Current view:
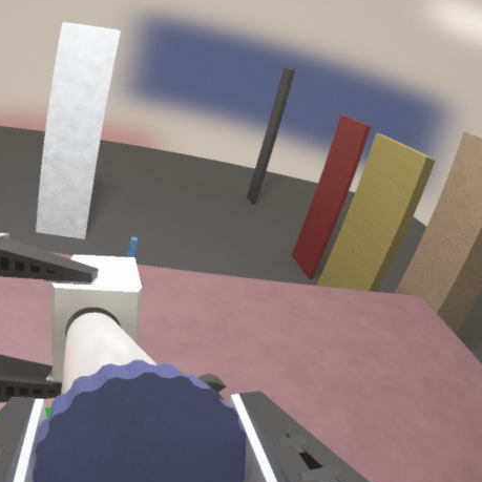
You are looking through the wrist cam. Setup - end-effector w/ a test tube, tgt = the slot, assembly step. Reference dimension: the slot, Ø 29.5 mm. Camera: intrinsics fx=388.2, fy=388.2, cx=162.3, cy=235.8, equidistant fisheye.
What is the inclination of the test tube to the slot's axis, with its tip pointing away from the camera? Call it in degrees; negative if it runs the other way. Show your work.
Tip at (94, 339)
50 mm back along its center line: (101, 361)
If it were straight, that would be at (86, 387)
The difference has a component of 26.8 px towards the camera
At about 2.42 px/mm, that's 26.8 / 2.42 = 11.1 mm
Its rear end leans asin(11.1 / 50) = 13° that way, so its tip points away from the camera
Answer: +13

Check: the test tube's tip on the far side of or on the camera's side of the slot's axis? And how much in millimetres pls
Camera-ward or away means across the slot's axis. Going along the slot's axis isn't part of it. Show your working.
Tip at (94, 339), slot at (93, 334)
Gap along the axis ≈ 9.2 mm
Pushed straight in, it lands at (95, 333)
Its miss has a component of 1.4 px towards the camera
Scale that way ≈ 1.82 px/mm
Offset = 1.4 / 1.82 = 0.8 mm
Answer: camera's side, 0.8 mm
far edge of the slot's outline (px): (89, 360)
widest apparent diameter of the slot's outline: 58 px
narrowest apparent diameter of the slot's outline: 53 px
